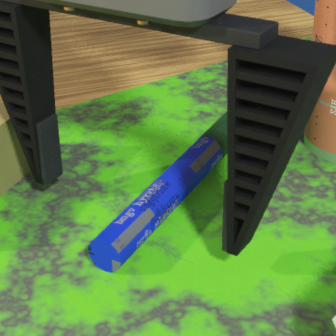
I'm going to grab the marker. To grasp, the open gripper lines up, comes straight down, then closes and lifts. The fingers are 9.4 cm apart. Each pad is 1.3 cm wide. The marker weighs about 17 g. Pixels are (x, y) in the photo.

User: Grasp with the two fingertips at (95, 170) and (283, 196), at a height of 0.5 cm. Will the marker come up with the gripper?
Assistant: Yes.
